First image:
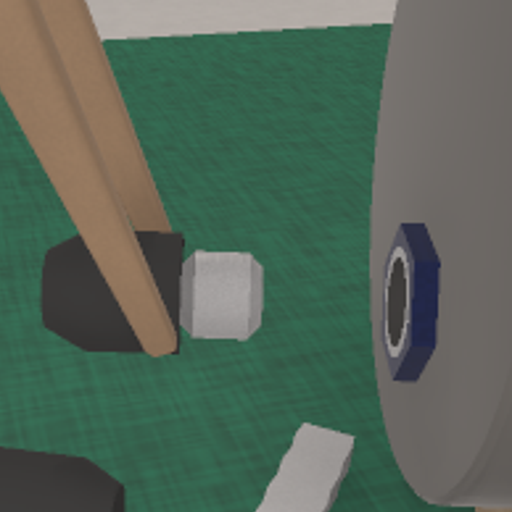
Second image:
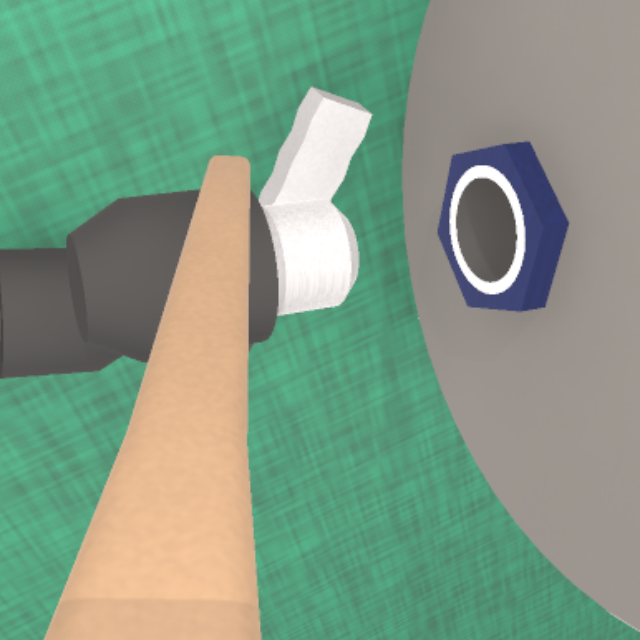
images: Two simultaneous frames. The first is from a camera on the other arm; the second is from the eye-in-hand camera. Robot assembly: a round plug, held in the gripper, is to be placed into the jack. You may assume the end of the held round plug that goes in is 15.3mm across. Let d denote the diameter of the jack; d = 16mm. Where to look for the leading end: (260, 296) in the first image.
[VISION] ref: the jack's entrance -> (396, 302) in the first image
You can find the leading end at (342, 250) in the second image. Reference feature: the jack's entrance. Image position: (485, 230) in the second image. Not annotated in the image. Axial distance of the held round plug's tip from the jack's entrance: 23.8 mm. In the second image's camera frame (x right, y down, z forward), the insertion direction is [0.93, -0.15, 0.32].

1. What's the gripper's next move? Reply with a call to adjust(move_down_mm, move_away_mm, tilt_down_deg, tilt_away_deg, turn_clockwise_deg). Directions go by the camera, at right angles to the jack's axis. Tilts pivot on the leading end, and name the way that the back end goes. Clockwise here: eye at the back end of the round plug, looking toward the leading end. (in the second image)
adjust(0.0, 0.0, 0, 0, 0)
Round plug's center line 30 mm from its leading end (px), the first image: (90, 290)
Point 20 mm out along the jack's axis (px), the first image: (282, 297)
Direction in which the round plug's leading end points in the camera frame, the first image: [1.00, 0.04, -0.02]
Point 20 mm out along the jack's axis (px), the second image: (366, 247)
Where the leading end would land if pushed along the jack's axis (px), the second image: (485, 230)
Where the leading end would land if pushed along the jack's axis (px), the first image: (396, 302)
